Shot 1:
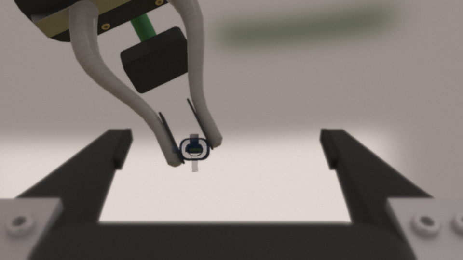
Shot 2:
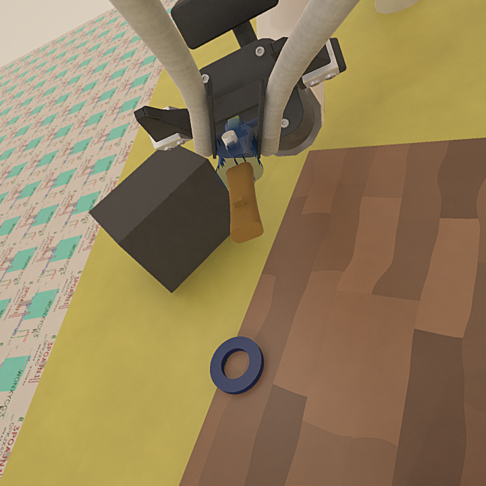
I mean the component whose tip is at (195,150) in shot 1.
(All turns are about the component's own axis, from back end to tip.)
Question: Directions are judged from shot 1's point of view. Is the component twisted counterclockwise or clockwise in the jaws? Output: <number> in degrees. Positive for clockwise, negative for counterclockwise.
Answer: 25
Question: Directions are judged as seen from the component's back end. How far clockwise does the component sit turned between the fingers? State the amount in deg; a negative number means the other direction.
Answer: -25
